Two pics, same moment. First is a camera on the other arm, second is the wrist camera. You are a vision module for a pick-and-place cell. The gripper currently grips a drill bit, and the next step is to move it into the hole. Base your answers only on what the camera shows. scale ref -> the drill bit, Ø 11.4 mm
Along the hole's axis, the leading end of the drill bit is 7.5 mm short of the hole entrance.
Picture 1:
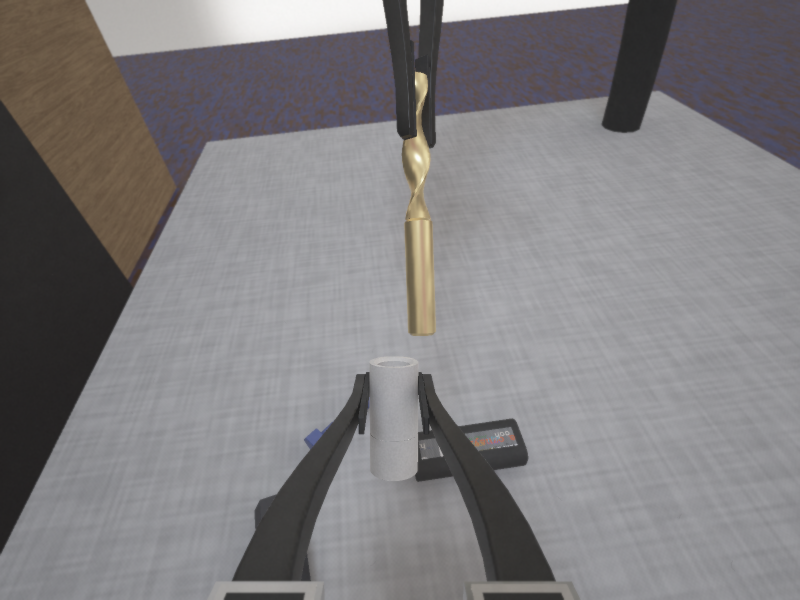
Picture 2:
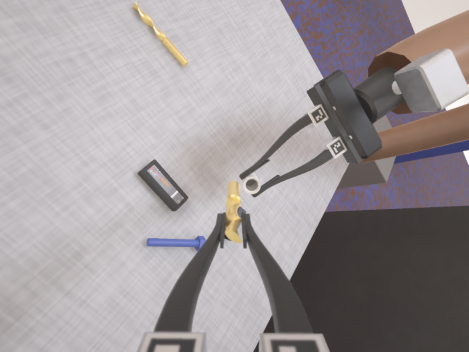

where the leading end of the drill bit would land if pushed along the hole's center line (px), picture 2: (233, 184)
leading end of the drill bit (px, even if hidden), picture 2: (233, 185)
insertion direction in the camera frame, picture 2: [-0.01, -0.19, 0.98]
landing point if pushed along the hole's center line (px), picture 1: (422, 353)
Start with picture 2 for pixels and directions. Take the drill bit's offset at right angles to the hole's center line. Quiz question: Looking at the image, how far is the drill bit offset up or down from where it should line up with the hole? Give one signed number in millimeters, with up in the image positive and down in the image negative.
+1.3 mm
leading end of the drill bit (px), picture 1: (422, 334)
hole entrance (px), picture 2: (251, 185)
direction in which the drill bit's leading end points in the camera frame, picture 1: [0.04, 1.00, 0.04]
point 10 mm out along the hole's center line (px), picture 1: (393, 334)
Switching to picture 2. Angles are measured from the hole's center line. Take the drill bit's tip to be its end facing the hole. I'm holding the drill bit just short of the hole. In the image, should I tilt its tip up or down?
Down
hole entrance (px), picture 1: (393, 361)
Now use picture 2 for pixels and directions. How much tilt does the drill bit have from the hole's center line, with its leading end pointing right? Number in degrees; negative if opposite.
1.3
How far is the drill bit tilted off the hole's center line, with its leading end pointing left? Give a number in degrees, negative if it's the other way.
-1.3
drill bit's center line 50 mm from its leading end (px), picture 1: (417, 209)
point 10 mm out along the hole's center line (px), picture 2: (252, 187)
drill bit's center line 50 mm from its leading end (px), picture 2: (233, 203)
